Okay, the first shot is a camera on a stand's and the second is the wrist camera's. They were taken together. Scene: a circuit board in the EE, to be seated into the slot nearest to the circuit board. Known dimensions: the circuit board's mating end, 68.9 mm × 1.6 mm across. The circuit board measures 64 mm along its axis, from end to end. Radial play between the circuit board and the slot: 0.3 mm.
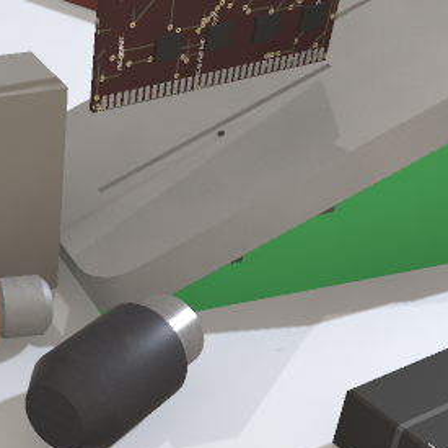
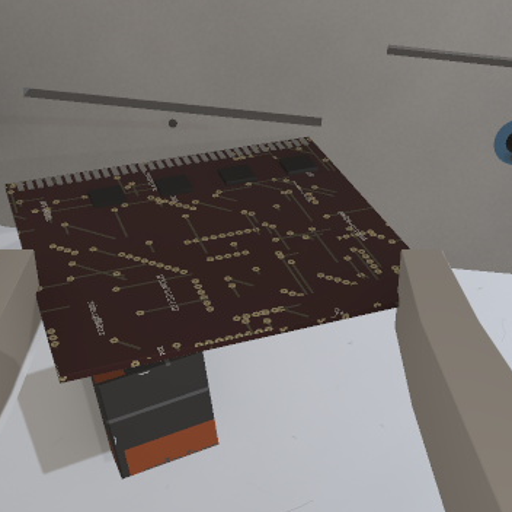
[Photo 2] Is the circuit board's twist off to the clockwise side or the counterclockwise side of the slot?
counterclockwise

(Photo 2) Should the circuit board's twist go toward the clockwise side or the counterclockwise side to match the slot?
clockwise

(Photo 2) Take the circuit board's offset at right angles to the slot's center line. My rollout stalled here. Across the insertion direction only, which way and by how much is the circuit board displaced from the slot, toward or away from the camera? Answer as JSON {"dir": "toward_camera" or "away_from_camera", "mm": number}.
{"dir": "away_from_camera", "mm": 7}

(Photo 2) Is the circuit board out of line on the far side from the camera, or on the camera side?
On the far side from the camera, 7 mm.

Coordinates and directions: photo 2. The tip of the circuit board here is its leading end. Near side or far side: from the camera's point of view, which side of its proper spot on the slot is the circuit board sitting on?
Far side

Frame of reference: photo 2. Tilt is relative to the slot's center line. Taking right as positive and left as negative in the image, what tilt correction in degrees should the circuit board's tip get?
22°

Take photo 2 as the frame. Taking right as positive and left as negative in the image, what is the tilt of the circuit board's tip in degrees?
-22°

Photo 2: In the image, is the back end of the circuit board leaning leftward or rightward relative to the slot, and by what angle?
Rightward, 22°
